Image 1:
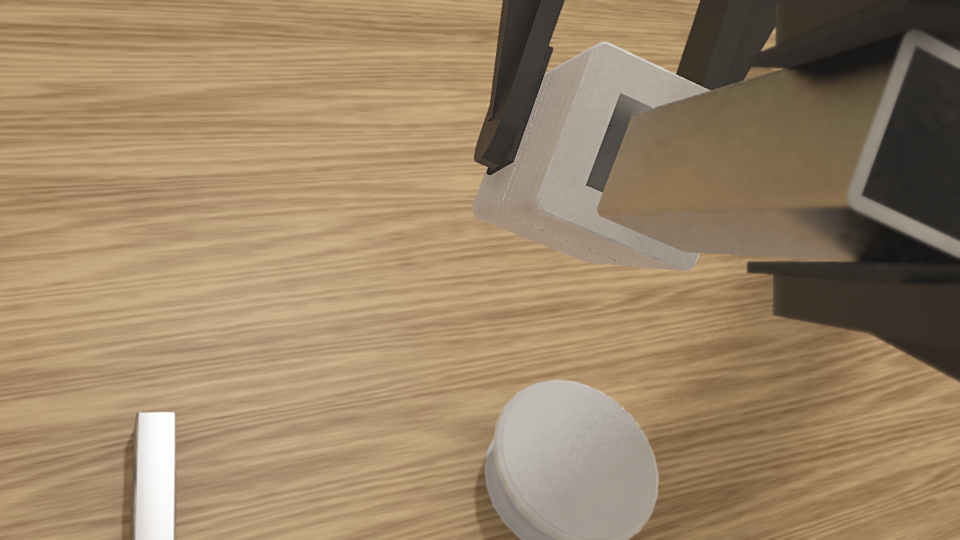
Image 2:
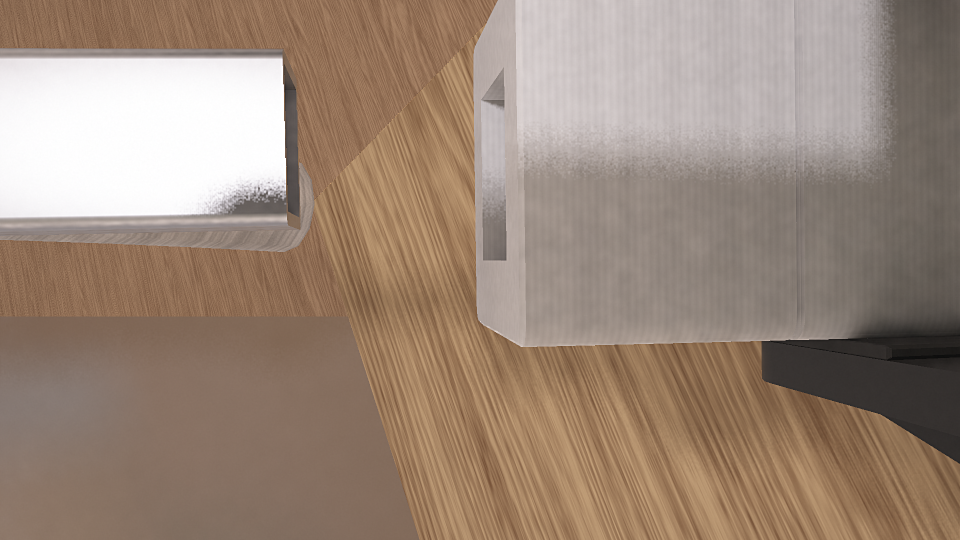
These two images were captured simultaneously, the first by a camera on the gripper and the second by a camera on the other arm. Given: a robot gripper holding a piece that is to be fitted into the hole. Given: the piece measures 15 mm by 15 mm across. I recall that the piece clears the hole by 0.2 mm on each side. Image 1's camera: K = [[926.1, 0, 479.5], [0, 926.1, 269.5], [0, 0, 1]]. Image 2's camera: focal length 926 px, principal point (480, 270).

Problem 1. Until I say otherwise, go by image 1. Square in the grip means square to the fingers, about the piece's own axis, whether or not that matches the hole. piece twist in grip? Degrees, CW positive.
+21°

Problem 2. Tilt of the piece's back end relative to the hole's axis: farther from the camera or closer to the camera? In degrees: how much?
0 deg

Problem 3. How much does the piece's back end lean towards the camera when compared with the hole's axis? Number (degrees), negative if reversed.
0

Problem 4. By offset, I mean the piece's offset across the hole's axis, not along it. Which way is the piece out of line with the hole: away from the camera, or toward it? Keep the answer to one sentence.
It is out of line toward the camera.

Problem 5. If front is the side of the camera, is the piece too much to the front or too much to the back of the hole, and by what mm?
Too much to the front, 6 mm.

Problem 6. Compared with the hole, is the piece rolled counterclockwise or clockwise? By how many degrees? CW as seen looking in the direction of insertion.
0 deg

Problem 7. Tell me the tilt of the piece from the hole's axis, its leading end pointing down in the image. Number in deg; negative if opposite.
0

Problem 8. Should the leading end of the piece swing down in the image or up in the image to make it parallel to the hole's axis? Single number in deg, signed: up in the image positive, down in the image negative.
0

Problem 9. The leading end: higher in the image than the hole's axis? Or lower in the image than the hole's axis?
lower

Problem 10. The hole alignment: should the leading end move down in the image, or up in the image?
up
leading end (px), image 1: (662, 183)
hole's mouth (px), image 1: (646, 158)
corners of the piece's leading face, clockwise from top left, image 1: (634, 109), (728, 153), (690, 254), (594, 214)
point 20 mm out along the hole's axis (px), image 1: (706, 146)
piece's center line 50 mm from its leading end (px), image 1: (919, 155)
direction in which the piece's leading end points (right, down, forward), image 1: [-0.24, -0.04, 0.97]
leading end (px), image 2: (292, 146)
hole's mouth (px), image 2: (492, 172)
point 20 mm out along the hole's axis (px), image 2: (258, 173)
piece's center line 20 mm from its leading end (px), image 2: (65, 148)
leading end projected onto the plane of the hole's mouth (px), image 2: (483, 146)
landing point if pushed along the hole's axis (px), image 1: (614, 189)

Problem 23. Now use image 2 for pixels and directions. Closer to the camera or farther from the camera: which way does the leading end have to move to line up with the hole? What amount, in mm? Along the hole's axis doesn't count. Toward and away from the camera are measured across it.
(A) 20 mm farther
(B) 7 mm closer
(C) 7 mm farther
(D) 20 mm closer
B

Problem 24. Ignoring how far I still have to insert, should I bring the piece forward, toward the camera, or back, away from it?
I should bring it forward.

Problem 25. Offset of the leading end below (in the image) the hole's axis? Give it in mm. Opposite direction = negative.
-2

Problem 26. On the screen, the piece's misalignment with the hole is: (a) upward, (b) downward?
(a) upward
